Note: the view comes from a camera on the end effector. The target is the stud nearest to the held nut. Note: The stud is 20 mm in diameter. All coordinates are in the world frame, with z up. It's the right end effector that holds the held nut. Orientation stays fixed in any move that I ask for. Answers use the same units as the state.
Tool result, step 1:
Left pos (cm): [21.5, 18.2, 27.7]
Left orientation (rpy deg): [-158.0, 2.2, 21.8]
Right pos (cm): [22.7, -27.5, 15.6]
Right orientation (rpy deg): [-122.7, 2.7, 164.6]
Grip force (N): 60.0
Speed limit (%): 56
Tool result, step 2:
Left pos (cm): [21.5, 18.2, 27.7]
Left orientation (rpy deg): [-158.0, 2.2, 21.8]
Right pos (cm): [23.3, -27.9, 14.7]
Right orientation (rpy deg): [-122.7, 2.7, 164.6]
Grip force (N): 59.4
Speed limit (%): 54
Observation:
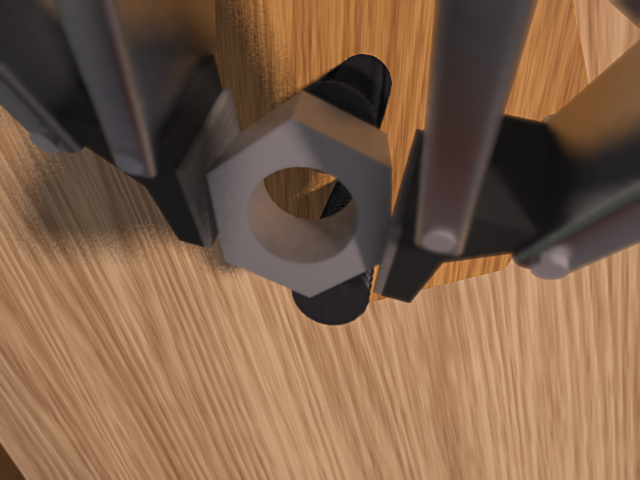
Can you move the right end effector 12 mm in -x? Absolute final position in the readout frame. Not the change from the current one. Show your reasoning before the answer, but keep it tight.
Now at [23.3, -27.9, 14.7]
Move by [-1.2, 0.0, 0.0]
x: 23.3 - 1.2 = 22.1
y: -27.9 + 0.0 = -27.9
z: 14.7 + 0.0 = 14.7
Answer: [22.1, -27.9, 14.7]
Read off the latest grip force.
59.4 N
